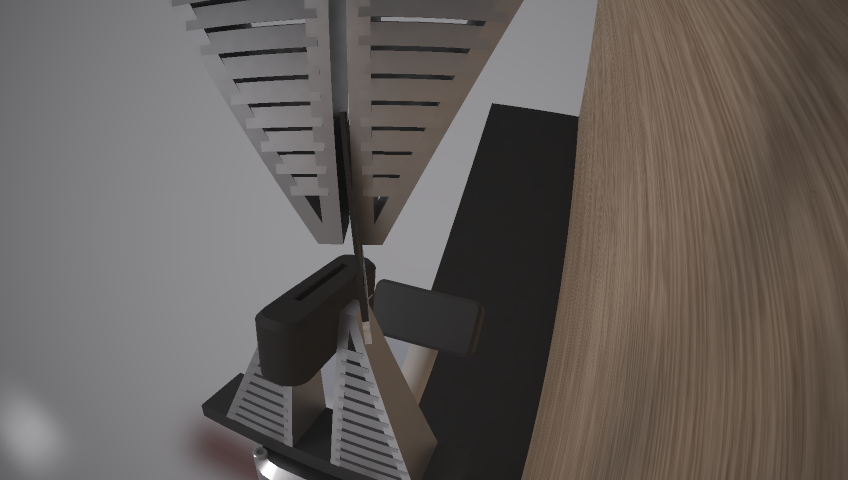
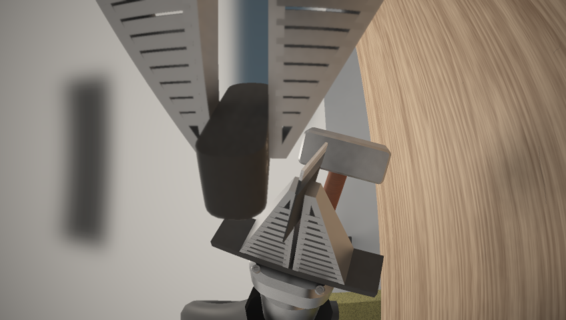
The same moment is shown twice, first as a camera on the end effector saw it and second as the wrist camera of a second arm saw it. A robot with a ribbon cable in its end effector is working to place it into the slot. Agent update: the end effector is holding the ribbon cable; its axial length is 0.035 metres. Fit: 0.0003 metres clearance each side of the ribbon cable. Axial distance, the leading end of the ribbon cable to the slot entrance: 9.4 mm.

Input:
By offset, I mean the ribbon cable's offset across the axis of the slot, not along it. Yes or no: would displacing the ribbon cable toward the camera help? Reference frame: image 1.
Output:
No
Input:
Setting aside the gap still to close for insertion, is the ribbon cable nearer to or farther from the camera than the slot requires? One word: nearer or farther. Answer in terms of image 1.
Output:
nearer
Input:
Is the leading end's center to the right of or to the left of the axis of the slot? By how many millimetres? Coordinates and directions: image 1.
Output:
9.3 mm right
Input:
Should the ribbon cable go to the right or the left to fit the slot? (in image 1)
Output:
It should go to the left.
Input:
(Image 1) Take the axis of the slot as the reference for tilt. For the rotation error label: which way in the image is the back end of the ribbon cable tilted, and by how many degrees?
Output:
Left, 8.9°
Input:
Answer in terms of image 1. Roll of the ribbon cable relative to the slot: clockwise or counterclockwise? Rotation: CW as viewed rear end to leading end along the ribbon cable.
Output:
counterclockwise
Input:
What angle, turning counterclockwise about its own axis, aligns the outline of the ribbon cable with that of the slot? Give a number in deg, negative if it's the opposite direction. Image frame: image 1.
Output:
-26.5
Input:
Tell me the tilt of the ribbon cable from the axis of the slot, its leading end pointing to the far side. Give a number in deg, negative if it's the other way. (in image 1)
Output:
-2.8
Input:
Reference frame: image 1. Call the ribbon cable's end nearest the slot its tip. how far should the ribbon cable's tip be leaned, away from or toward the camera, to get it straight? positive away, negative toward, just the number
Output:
+2.8°
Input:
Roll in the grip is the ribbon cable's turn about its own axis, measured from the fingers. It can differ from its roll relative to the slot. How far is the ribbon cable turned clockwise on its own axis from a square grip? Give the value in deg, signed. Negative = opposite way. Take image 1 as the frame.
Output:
-7.0
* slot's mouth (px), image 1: x=323, y=279
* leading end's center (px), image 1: x=366, y=309
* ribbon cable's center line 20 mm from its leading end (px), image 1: x=353, y=201
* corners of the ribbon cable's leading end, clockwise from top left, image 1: x=361, y=283, x=367, y=282, x=372, y=343, x=365, y=344
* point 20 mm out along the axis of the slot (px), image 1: x=324, y=204
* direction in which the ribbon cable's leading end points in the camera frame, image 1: [0.06, 0.95, 0.30]
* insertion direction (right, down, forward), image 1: [-0.10, 0.94, 0.32]
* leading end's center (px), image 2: x=316, y=155
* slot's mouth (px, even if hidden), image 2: x=241, y=168
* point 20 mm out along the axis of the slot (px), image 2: x=245, y=223
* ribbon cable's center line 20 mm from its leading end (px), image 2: x=303, y=197
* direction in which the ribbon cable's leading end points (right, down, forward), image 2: [0.18, -0.84, -0.52]
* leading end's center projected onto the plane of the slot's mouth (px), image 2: x=318, y=130
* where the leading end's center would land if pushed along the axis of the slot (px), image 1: x=364, y=351
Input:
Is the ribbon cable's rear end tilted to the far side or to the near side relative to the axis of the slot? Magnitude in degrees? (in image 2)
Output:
1.4 degrees to the far side
